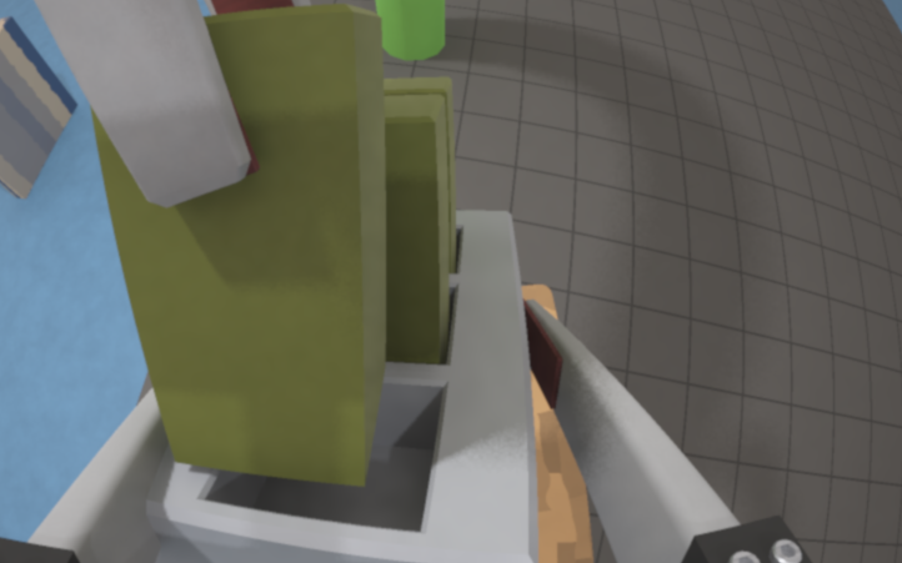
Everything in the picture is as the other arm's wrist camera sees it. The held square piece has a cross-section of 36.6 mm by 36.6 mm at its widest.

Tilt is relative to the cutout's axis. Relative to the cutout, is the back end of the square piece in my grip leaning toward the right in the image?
Yes
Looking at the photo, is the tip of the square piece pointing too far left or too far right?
It's pointing too far left.
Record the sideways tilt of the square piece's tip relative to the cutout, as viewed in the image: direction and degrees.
Left, 3°
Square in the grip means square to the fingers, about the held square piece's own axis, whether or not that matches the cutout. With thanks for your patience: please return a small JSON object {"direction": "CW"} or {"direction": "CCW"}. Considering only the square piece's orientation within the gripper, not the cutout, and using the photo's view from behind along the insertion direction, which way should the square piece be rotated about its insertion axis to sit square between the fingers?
{"direction": "CW"}
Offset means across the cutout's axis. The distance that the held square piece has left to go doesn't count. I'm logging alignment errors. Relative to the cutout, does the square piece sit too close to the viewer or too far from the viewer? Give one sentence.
It sits too far from the viewer.
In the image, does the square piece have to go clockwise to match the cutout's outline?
Yes.
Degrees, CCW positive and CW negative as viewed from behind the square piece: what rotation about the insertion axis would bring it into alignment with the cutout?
-4°
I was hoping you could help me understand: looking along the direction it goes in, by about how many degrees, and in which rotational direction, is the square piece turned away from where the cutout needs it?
4° counterclockwise
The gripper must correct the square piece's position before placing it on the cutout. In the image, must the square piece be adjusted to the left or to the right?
To the right
